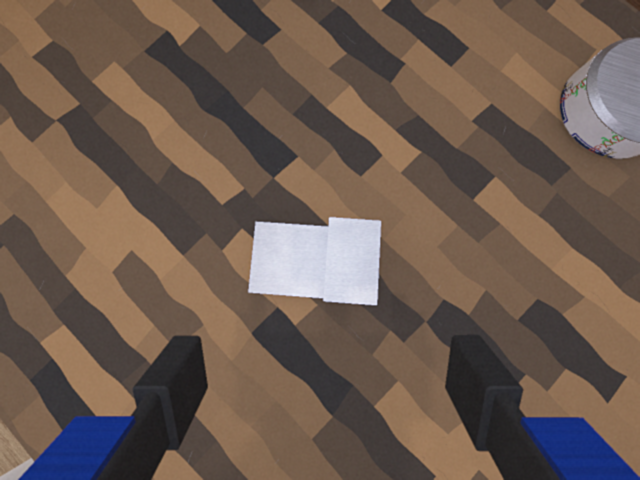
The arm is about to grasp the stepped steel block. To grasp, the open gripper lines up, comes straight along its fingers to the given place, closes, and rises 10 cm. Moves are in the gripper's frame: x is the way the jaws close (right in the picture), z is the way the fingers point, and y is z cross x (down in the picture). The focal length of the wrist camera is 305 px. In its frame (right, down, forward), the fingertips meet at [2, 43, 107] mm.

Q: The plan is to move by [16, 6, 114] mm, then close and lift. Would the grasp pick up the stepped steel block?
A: Yes

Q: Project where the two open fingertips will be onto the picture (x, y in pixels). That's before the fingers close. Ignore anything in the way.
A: [287, 260] and [407, 260]

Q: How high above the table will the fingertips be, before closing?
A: 26 mm

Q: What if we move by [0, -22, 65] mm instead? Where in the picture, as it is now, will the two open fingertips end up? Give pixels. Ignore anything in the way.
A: [245, 245] and [404, 244]

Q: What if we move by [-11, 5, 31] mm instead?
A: [208, 325] and [396, 324]

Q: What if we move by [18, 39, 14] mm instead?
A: [270, 414] and [467, 415]

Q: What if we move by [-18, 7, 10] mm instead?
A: [170, 361] and [387, 361]
